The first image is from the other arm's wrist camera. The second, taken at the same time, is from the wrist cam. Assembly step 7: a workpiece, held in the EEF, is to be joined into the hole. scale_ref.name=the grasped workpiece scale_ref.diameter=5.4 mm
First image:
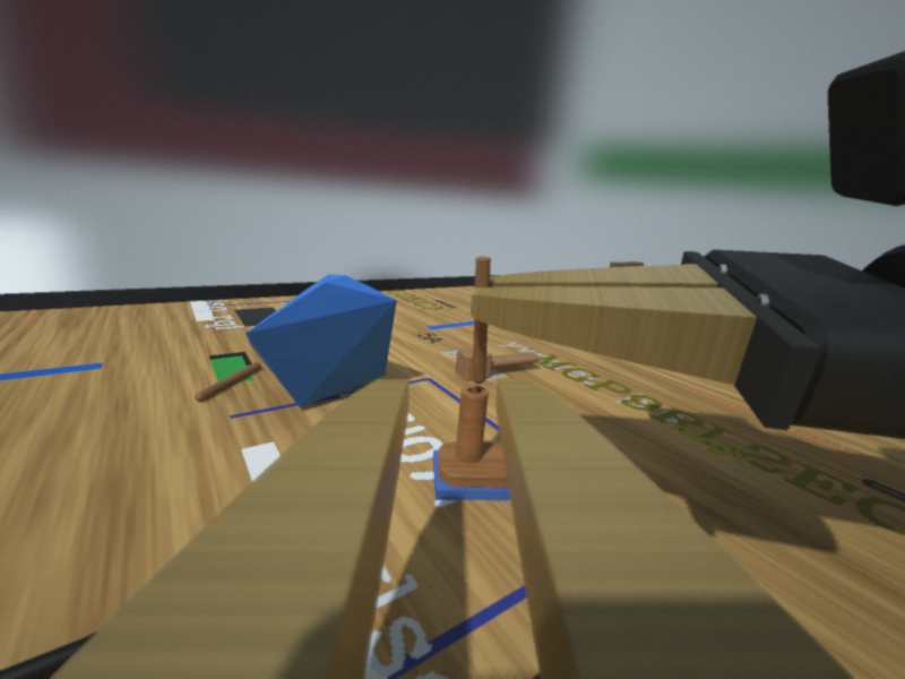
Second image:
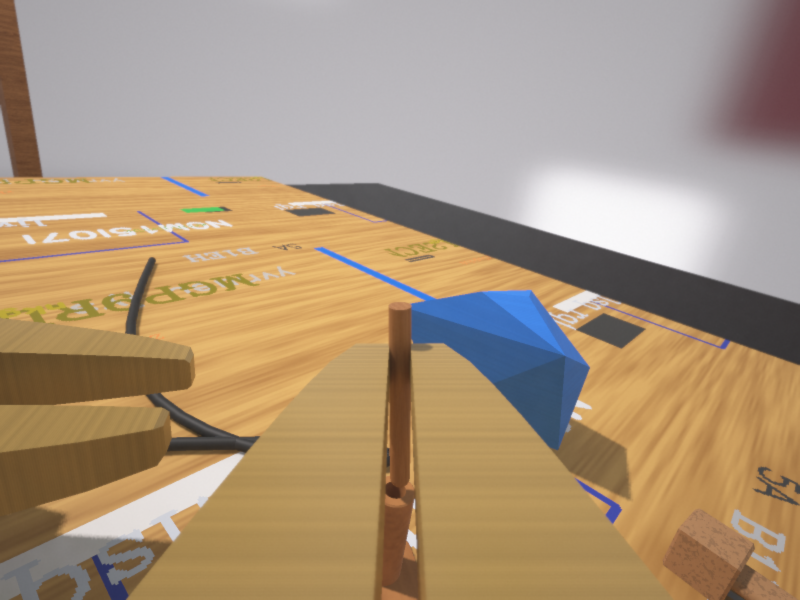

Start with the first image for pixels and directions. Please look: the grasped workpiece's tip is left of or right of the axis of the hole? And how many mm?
right, 1.3 mm
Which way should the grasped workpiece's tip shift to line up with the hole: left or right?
left
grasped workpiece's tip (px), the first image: (478, 382)
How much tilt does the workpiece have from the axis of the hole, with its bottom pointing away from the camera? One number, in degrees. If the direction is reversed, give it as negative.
7
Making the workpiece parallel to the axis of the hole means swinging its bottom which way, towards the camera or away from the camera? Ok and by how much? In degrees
towards, 7 deg
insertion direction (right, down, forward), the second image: [-0.13, 0.92, 0.38]
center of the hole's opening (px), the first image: (474, 390)
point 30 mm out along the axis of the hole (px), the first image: (482, 320)
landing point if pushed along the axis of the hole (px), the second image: (398, 493)
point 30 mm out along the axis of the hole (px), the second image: (410, 399)
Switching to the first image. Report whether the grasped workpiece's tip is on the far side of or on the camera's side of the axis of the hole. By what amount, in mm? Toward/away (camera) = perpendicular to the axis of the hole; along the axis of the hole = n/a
far side, 0.8 mm
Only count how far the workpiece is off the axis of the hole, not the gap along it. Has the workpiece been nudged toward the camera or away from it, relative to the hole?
Away from it
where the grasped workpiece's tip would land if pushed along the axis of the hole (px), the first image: (478, 390)
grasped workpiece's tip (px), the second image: (400, 484)
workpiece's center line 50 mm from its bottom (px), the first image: (483, 263)
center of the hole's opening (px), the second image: (395, 489)
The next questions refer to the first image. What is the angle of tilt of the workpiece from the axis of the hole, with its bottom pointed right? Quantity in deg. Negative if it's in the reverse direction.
3
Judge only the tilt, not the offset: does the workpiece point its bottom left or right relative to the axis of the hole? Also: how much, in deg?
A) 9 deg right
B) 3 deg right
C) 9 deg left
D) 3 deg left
B
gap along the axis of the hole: 3.2 mm
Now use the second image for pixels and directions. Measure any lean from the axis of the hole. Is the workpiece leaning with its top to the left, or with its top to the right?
Top to the left
